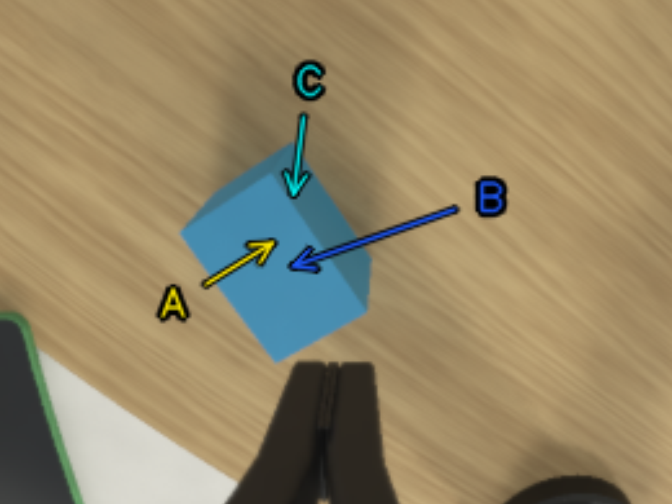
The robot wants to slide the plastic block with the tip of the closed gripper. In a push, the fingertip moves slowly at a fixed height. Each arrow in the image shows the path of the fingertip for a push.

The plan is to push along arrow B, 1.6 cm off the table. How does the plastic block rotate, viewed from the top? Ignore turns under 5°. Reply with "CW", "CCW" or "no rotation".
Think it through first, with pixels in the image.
The push goes from (455, 209) to (293, 265).
In the image, it goes mostly left.
The center of mass is at (283, 247). Projected to the push's height, it's at (288, 236).
The push's line passes below the center of mass.
Pushing left, below the center of mass, turns it clockwise.
Answer: CW
